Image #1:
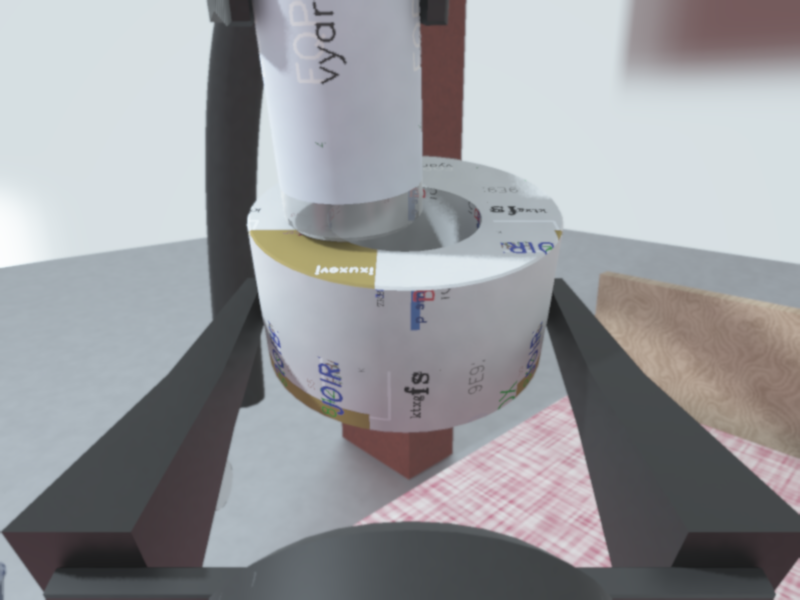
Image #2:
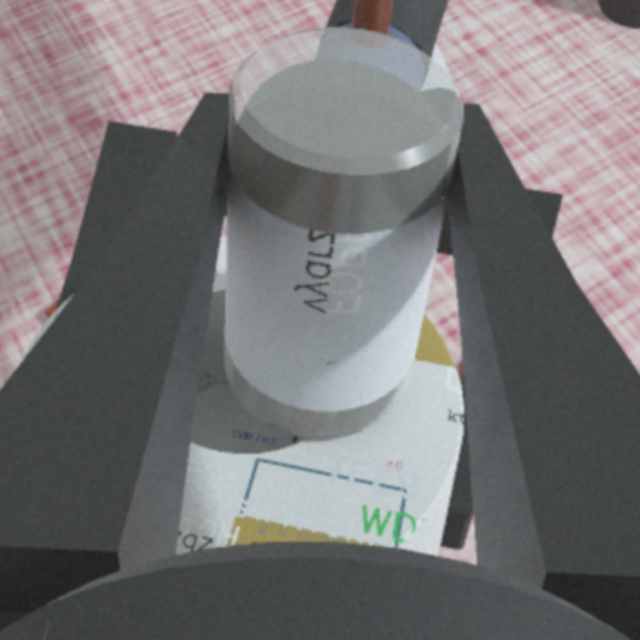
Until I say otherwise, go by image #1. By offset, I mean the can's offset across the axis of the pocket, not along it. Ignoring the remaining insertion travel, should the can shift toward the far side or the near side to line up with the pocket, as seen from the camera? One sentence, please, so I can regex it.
It should shift toward the far side.

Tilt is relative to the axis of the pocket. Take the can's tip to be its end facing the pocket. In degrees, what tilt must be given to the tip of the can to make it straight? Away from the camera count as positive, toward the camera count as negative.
+3°

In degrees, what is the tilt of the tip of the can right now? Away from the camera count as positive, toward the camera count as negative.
-3°

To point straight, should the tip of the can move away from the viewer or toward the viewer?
away

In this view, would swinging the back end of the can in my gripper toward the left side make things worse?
Yes

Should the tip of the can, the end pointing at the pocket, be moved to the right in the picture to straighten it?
No

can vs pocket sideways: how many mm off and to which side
15.6 mm, left

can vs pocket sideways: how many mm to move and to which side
15.6 mm, right

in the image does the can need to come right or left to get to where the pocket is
right
